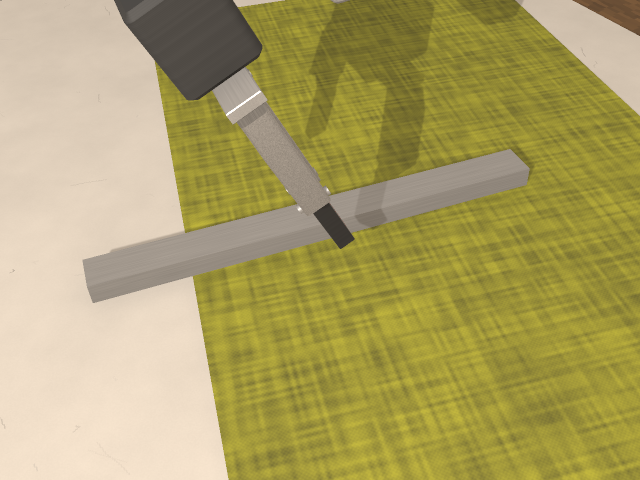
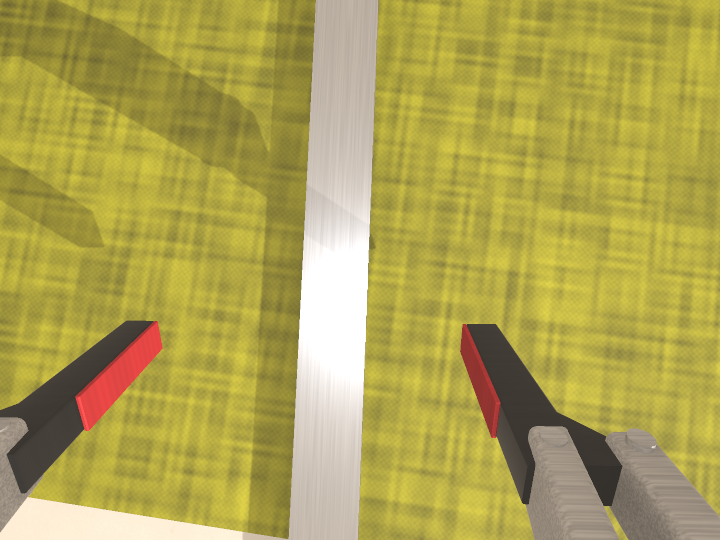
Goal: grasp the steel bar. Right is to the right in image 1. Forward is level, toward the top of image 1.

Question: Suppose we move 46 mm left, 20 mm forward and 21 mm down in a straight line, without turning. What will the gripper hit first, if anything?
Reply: The steel bar
